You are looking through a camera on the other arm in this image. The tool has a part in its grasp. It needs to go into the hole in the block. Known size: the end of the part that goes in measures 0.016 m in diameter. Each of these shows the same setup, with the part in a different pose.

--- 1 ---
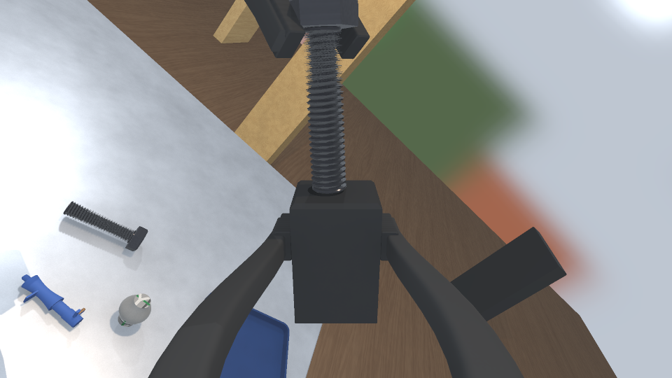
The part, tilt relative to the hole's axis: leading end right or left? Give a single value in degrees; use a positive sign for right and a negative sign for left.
2
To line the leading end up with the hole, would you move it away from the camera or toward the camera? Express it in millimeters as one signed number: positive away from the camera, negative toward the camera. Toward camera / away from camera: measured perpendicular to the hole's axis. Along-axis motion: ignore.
-1.2
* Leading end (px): (329, 188)
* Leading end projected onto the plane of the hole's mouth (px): (329, 188)
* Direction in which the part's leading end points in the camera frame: [0.04, 0.94, 0.34]

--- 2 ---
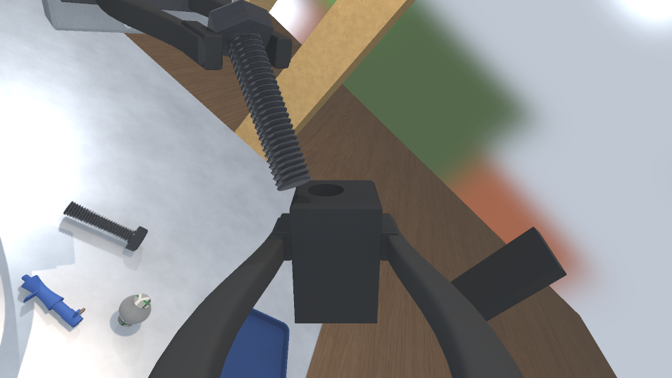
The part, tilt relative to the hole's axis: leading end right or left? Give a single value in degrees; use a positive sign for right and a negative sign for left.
18
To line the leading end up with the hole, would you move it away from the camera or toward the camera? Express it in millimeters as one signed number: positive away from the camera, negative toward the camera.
10.0
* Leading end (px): (295, 184)
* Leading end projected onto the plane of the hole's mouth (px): (295, 198)
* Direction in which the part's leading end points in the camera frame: [0.35, 0.94, -0.08]

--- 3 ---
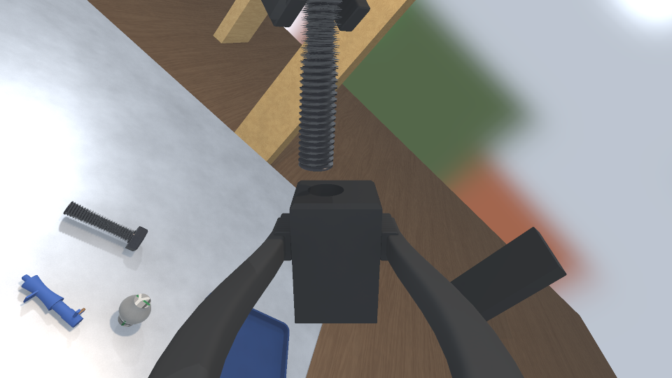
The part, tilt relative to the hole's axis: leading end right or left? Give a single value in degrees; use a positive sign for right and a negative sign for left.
-3
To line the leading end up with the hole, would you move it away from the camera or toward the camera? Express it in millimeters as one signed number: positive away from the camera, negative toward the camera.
-1.2
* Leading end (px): (315, 165)
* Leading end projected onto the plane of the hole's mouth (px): (316, 189)
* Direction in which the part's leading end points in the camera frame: [-0.06, 0.92, 0.40]

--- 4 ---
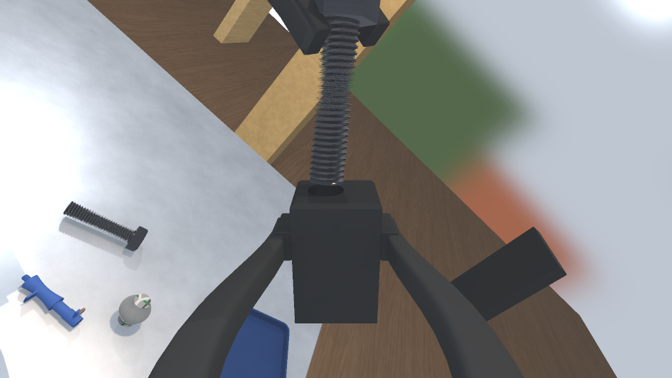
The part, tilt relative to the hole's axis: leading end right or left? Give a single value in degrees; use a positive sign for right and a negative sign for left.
-6
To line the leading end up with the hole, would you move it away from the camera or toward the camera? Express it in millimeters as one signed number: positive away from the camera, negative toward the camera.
-0.1
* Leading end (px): (326, 181)
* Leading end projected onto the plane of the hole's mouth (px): (326, 189)
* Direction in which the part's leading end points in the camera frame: [-0.10, 0.96, 0.26]

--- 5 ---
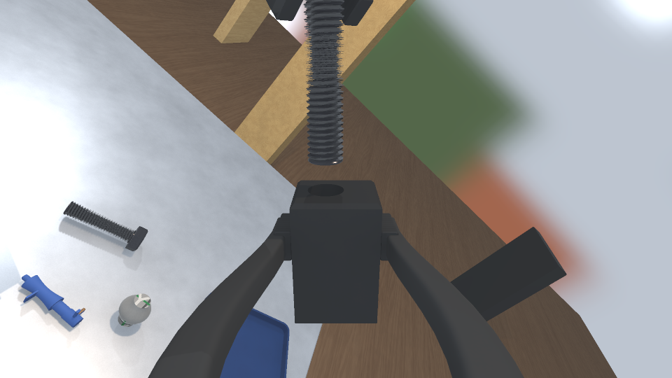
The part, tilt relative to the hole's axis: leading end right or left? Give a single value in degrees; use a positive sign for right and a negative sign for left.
0
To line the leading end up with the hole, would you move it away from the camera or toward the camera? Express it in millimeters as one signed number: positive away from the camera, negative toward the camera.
0.0
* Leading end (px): (325, 161)
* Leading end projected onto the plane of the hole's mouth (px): (325, 189)
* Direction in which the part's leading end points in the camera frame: [0.00, 0.94, 0.34]

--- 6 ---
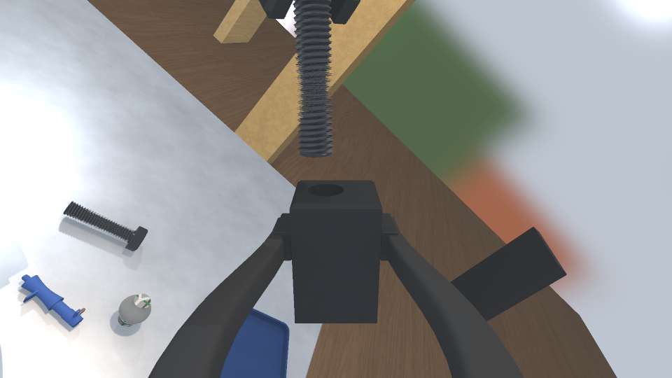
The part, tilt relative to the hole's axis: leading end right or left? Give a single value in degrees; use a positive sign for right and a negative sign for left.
0
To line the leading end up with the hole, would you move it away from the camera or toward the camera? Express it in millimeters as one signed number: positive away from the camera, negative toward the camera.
-5.4
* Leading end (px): (315, 154)
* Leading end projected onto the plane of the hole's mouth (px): (316, 186)
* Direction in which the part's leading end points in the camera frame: [0.01, 0.97, 0.26]
